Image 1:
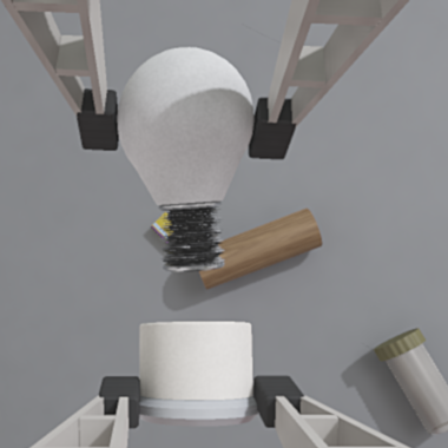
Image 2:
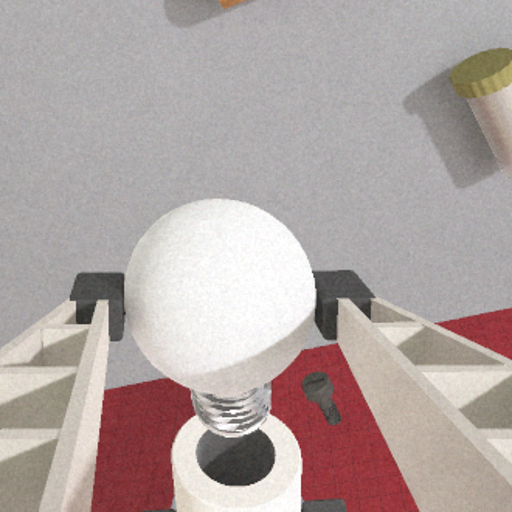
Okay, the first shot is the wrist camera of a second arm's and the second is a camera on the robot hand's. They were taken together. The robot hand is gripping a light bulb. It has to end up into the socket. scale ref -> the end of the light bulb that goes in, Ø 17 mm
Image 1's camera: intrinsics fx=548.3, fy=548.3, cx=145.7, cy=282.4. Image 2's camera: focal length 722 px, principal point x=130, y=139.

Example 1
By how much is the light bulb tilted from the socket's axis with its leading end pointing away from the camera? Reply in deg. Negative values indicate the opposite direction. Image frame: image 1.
+15
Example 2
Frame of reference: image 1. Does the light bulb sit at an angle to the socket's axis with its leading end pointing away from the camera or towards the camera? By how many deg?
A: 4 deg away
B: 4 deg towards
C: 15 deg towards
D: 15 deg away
D
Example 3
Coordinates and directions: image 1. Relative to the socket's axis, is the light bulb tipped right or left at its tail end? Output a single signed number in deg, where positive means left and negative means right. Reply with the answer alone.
+2
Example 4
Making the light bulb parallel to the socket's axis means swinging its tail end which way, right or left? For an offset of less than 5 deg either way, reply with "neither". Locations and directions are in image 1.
neither
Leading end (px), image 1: x=193, y=267
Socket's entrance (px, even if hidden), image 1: x=194, y=324
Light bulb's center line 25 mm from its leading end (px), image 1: x=187, y=171
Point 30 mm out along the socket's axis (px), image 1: x=193, y=211
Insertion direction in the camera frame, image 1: [0.00, 0.99, -0.11]
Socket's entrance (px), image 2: x=235, y=452
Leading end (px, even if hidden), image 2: x=232, y=402
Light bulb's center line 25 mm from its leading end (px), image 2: x=223, y=334
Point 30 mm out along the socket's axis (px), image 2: x=230, y=348
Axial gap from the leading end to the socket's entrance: 14.8 mm
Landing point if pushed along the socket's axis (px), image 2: x=234, y=451
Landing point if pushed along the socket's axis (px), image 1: x=194, y=324
